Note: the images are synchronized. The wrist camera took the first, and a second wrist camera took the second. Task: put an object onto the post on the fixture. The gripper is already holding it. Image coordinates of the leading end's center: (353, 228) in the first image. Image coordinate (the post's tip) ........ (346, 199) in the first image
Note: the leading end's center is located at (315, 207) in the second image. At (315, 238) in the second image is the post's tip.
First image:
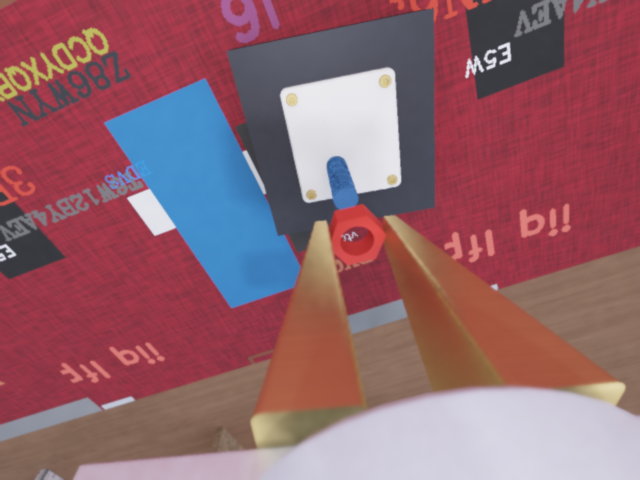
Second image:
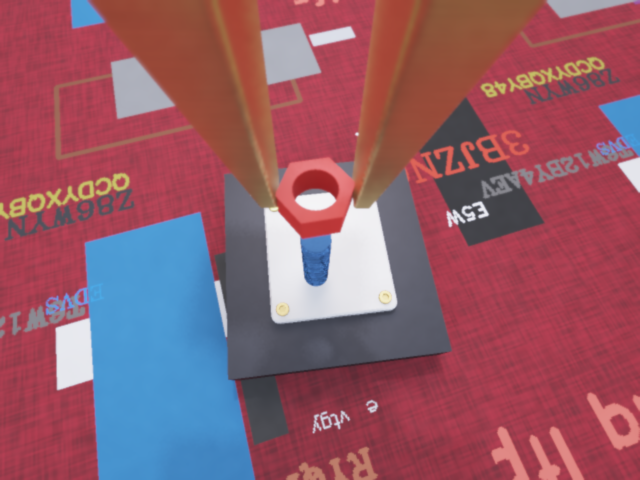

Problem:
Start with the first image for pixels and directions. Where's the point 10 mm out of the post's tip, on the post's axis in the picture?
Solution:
(348, 209)
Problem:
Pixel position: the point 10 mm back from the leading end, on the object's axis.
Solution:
(357, 241)
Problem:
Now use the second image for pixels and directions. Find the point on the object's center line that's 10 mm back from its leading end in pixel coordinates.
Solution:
(315, 189)
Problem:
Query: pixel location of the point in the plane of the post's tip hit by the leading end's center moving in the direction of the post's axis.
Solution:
(315, 239)
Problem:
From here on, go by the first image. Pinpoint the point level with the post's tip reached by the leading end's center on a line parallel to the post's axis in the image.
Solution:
(345, 201)
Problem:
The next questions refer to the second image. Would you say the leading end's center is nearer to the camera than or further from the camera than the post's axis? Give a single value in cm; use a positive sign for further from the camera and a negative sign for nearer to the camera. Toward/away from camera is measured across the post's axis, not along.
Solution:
-0.08
